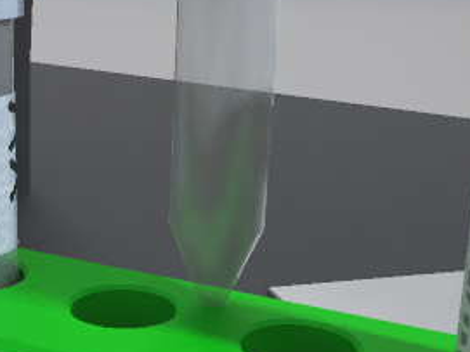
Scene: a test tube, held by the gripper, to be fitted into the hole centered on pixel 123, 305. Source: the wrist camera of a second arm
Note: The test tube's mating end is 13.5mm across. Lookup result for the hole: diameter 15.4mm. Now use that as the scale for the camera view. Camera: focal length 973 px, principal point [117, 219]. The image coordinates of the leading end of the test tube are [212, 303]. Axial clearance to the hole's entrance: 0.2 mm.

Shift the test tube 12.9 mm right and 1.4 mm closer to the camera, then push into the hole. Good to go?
No. That move goes the wrong way. Move the test tube 12.9 mm left and 1.4 mm closer to the camera. Then push it straight in.
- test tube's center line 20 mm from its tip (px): [219, 170]
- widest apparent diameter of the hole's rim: 106 px
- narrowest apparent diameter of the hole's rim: 41 px
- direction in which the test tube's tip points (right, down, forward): [-0.02, 0.95, 0.31]
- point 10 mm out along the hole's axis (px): [124, 239]
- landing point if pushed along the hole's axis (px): [212, 304]
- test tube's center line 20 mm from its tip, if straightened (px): [218, 170]
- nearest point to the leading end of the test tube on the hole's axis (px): [123, 304]
